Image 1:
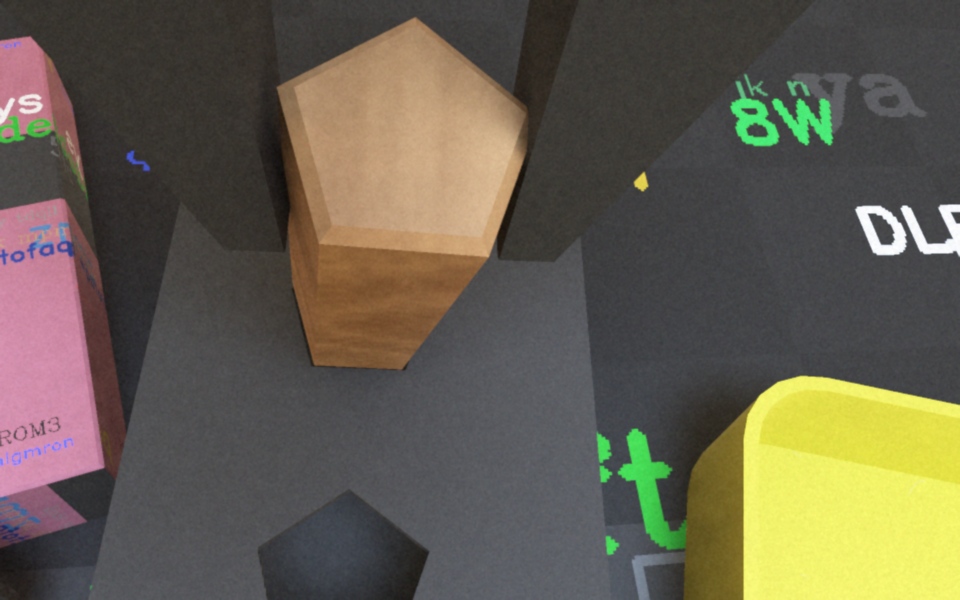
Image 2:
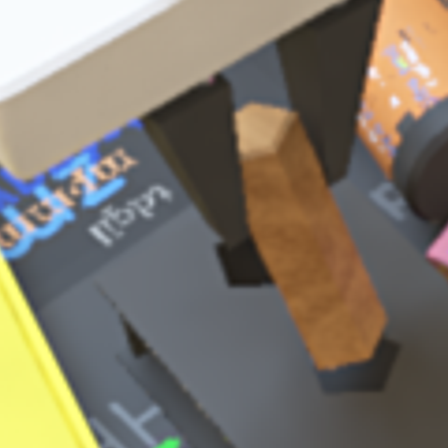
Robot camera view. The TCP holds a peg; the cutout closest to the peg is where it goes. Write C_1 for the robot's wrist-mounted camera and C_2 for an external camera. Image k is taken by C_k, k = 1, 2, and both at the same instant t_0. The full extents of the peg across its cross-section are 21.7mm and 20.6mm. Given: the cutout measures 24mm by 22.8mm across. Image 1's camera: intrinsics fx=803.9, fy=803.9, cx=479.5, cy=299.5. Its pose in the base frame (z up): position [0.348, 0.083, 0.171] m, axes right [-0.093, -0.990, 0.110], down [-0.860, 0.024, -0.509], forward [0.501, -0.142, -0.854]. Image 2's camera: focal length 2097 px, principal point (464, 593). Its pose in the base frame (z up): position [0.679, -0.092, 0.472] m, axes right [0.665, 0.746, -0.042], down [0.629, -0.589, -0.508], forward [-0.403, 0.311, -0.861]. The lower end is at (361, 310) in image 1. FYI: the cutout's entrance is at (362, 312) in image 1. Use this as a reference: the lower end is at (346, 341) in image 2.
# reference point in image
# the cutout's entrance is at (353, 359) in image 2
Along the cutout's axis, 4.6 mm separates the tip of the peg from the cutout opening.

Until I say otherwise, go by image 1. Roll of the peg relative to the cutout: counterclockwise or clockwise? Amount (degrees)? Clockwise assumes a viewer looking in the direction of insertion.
counterclockwise, 1°
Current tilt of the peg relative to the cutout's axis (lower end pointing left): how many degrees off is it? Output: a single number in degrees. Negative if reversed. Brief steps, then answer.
Lower end at (361, 310)
50 mm back along its center line: (392, 203)
If it were straight, that would be at (353, 74)
The difference has a component of 33.6 px right
At about 9.87 px/mm, that's 33.6 / 9.87 = 3.4 mm
Its top leans asin(3.4 / 50) = 4° that way, so its lower end points left
Answer: +4
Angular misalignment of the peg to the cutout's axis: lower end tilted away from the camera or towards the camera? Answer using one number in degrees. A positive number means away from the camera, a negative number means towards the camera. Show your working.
If it were straight, the peg would be seen about 30° from end-on
It's seen about 13° from end-on
Its top leans 30 - 13 = 17° towards the camera, so its lower end points away from the camera
Answer: +17
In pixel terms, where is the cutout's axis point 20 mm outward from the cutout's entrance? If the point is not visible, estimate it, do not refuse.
(360, 243)
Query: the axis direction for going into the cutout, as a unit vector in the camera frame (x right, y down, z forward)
[-0.11, 0.51, 0.85]
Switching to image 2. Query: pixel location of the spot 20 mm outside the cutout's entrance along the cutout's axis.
(346, 308)
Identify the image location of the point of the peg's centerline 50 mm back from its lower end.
(273, 185)
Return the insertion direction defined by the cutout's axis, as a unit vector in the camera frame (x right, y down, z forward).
[0.04, 0.51, 0.86]
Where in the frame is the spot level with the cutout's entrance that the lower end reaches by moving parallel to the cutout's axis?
(348, 353)
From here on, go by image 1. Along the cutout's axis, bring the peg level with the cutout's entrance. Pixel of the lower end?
(361, 324)
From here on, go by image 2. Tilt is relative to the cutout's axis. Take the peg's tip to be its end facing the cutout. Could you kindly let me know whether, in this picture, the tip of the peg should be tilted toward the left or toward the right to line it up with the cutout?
The tip should be tilted toward the left.
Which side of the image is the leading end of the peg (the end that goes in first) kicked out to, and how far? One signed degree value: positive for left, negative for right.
-13°
